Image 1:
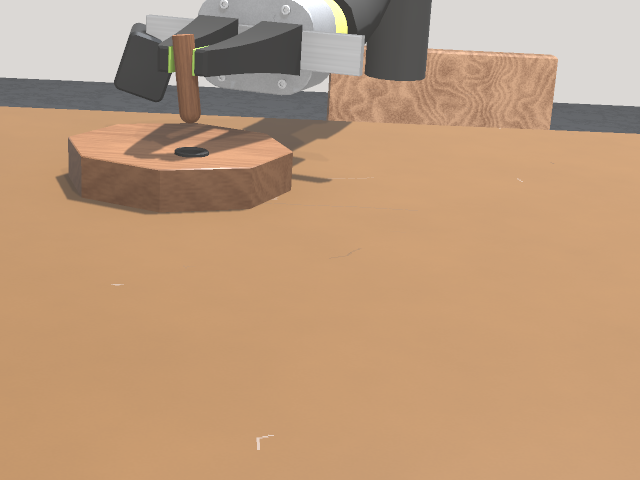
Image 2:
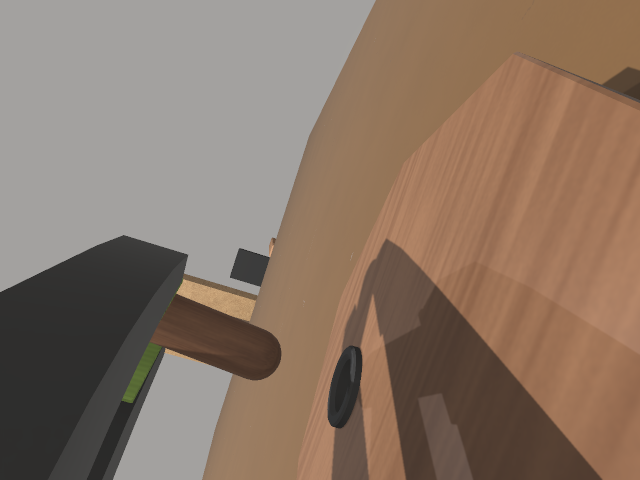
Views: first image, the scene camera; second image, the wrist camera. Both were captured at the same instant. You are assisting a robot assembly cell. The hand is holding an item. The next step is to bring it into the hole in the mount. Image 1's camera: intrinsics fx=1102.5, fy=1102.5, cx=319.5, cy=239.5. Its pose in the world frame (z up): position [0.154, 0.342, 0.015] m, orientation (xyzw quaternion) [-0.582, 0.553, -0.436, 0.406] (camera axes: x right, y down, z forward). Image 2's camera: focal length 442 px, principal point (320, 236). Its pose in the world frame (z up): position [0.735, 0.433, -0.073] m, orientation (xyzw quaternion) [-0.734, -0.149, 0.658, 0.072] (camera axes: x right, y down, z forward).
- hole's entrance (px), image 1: (191, 150)
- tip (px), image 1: (191, 123)
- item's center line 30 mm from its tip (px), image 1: (184, 57)
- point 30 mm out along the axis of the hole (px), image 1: (193, 85)
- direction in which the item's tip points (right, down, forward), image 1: [0.07, 0.97, 0.24]
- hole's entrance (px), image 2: (339, 384)
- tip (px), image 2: (278, 362)
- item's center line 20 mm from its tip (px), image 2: (182, 325)
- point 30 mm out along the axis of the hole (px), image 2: (191, 343)
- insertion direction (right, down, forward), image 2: [0.95, 0.30, 0.12]
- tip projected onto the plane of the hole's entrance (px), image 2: (339, 380)
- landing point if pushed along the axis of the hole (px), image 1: (190, 150)
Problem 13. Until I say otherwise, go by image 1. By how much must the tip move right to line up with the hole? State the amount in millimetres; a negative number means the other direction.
0.5
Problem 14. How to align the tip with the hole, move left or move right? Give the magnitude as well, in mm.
right, 0.5 mm
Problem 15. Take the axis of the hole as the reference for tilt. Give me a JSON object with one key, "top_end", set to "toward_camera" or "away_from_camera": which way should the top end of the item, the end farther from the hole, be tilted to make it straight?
{"top_end": "toward_camera"}
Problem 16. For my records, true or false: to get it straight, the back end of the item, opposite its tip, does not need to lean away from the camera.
True
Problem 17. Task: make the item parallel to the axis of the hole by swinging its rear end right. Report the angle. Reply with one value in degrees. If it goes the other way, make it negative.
7
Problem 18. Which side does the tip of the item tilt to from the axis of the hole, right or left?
right
